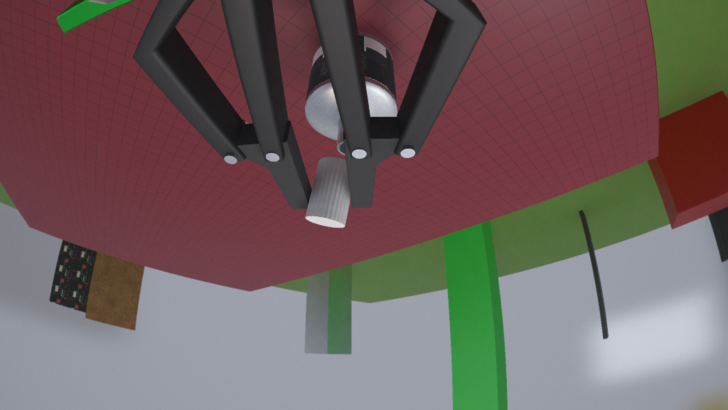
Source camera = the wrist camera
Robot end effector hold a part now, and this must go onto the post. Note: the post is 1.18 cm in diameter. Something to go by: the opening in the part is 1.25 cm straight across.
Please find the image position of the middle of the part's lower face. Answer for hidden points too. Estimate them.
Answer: (337, 165)
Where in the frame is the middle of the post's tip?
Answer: (349, 148)
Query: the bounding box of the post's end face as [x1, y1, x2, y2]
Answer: [336, 140, 362, 155]
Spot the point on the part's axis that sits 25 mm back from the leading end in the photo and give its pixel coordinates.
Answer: (325, 220)
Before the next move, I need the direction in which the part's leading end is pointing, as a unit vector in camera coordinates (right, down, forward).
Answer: [0.18, -0.95, 0.26]
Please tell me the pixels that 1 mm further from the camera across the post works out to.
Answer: 1.3
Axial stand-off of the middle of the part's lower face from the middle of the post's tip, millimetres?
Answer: 9.4 mm
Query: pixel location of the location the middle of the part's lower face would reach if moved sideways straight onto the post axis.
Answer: (349, 165)
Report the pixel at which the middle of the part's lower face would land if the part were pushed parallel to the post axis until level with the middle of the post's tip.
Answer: (338, 147)
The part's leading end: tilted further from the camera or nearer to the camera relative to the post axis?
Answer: nearer
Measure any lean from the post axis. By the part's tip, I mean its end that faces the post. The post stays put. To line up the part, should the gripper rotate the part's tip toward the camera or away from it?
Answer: Rotate the tip 11° away from the camera.
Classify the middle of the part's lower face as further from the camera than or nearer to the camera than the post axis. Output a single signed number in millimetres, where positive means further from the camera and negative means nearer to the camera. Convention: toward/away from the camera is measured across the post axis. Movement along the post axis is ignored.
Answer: -0.1
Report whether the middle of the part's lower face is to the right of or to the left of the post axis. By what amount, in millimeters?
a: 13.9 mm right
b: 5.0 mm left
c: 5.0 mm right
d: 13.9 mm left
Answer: b
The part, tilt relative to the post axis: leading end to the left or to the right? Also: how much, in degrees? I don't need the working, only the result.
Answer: right, 10 deg
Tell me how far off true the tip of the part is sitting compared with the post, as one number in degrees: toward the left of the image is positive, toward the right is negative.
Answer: -10°
